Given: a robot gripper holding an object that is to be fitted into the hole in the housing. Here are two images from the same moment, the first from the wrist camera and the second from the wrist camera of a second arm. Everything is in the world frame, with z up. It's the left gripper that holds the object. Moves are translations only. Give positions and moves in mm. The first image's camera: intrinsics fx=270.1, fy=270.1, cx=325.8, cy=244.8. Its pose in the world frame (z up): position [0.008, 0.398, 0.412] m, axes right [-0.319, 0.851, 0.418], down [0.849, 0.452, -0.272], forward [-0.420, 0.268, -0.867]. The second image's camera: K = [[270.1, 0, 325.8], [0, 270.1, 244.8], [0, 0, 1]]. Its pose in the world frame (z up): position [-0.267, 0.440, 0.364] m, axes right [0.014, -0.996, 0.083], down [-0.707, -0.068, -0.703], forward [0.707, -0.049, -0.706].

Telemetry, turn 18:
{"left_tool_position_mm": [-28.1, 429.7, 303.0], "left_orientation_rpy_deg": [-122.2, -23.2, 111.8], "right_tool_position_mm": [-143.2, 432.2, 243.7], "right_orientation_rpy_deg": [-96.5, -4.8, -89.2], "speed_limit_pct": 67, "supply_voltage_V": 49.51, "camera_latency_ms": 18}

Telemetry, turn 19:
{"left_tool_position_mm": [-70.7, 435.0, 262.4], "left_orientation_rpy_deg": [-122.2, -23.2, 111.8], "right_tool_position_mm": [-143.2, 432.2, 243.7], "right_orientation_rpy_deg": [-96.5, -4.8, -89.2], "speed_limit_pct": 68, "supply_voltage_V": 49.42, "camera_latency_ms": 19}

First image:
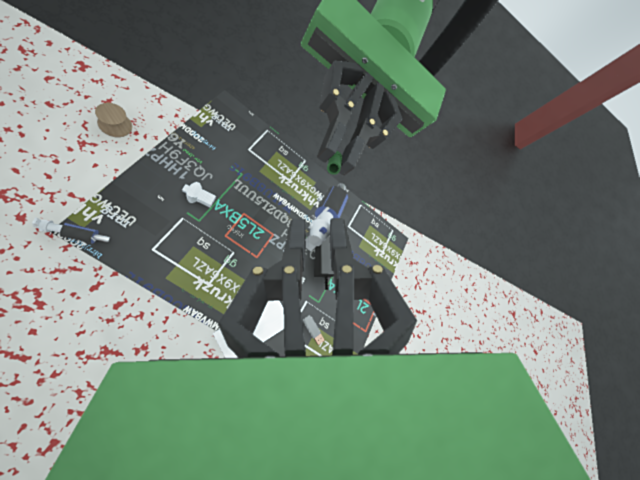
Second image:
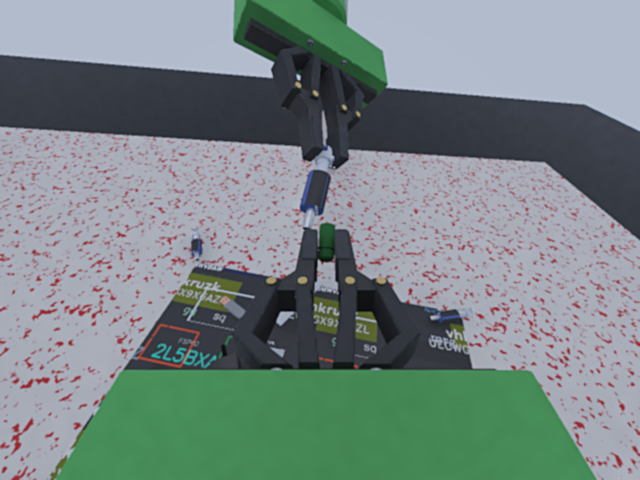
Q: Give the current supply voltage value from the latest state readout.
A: 49.42 V
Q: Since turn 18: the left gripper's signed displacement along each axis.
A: [-42.6, 5.3, -40.6]
